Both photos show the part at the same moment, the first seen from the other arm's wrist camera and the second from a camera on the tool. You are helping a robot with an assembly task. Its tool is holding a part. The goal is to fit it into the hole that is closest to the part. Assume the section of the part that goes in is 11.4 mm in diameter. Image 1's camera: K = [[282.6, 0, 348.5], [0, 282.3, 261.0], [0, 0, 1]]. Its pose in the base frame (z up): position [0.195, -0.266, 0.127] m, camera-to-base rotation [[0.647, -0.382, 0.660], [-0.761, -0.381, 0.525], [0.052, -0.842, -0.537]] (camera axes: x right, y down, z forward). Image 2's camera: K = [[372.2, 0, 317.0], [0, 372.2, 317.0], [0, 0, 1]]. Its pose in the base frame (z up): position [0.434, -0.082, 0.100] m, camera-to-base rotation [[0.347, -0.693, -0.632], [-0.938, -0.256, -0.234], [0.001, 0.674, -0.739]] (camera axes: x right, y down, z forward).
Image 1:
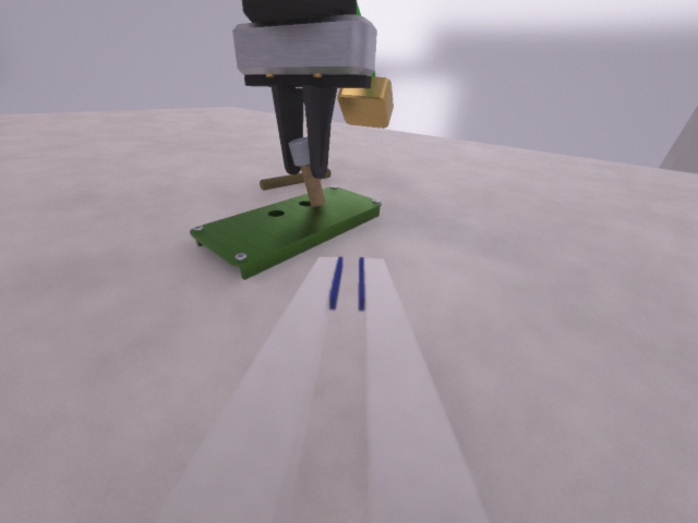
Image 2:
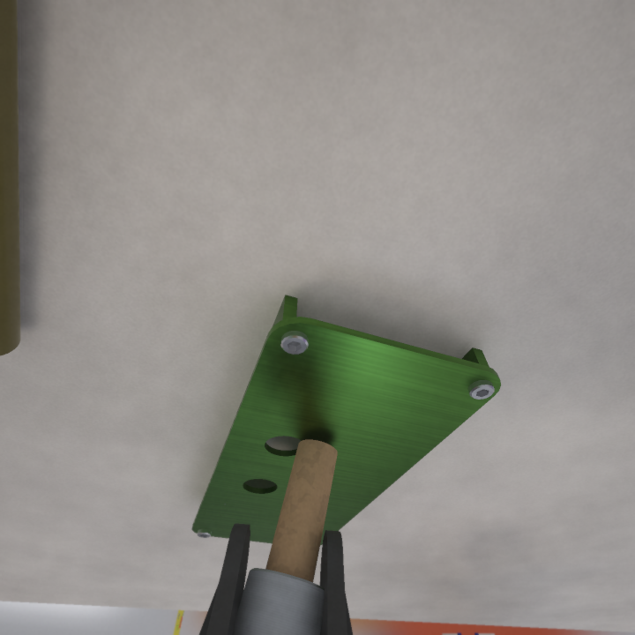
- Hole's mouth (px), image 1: (306, 203)
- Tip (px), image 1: (318, 203)
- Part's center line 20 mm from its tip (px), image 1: (311, 177)
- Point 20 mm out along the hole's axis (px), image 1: (305, 177)
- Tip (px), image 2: (317, 449)
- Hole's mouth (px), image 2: (284, 446)
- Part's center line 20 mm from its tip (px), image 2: (300, 525)
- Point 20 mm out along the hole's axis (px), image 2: (279, 520)
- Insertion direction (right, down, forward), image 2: [0.00, -0.67, 0.74]
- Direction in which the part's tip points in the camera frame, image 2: [0.22, -0.72, 0.65]
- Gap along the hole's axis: 2 mm
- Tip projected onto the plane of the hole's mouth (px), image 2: (317, 444)
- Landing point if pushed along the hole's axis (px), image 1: (318, 205)
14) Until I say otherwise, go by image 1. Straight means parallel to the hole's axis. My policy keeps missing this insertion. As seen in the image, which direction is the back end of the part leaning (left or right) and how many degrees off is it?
Left, 14 degrees
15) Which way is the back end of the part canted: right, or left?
It's canted left.
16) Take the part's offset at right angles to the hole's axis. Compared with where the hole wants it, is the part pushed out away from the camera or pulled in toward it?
Pulled in
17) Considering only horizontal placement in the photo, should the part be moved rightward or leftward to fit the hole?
It should be moved leftward.
